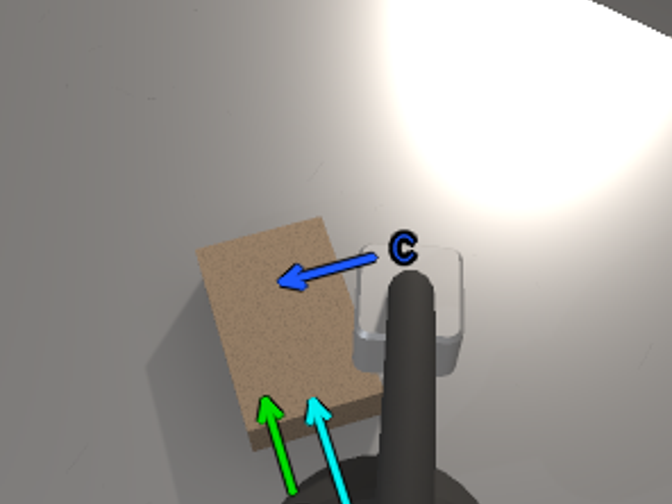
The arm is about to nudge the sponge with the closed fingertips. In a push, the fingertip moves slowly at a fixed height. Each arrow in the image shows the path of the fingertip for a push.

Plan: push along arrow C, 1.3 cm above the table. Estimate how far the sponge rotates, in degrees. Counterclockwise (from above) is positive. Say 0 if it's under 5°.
32
